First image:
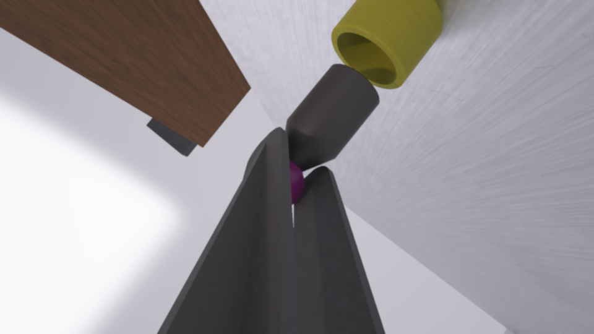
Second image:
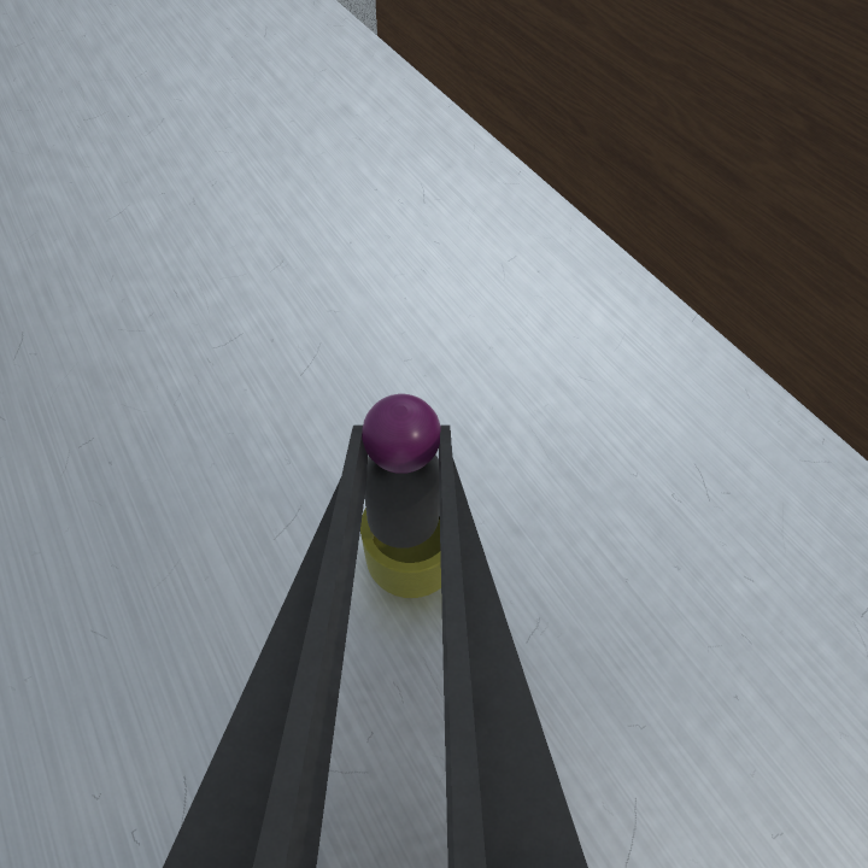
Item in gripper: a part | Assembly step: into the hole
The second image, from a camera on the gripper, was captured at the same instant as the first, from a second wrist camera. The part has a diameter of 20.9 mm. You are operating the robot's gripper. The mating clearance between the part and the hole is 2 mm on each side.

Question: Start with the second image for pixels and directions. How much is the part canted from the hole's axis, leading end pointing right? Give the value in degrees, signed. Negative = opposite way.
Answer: -1
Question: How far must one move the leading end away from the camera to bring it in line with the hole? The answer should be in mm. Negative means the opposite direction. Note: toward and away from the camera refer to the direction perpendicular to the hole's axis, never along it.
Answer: 1.7
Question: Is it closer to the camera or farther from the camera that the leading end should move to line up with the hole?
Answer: farther
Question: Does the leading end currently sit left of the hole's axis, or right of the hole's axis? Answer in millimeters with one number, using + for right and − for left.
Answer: -2.1
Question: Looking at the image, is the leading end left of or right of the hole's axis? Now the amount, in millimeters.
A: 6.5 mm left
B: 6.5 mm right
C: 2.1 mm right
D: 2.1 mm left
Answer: D
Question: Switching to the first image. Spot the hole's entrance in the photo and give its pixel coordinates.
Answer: [365, 60]
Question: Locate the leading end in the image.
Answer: [355, 85]
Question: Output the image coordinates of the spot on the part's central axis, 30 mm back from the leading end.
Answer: [300, 152]
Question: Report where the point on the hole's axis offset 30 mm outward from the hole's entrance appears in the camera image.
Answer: [313, 126]
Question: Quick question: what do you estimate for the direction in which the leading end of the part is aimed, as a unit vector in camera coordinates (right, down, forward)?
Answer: [0.63, -0.77, 0.08]
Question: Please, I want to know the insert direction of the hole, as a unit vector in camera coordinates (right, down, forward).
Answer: [0.61, -0.79, 0.07]
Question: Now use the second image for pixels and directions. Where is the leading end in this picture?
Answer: [403, 515]
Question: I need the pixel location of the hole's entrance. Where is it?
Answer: [410, 524]
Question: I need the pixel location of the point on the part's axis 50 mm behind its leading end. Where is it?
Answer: [401, 415]
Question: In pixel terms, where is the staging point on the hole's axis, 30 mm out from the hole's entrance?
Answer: [408, 474]
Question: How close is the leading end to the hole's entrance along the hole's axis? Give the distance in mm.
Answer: 9.7 mm
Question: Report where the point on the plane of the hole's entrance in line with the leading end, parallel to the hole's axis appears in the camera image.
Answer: [404, 530]
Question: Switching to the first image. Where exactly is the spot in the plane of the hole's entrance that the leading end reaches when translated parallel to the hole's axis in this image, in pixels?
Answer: [372, 63]
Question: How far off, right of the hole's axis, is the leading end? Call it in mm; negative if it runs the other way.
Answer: 2.5
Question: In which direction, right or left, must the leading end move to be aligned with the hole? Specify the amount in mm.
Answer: left, 2.5 mm
